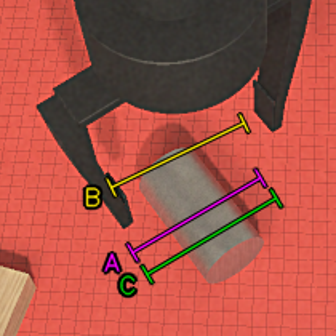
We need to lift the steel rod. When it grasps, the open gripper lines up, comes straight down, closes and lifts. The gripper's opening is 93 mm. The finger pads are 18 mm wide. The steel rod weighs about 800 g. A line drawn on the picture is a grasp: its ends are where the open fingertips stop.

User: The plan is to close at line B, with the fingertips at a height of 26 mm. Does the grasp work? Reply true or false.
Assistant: false
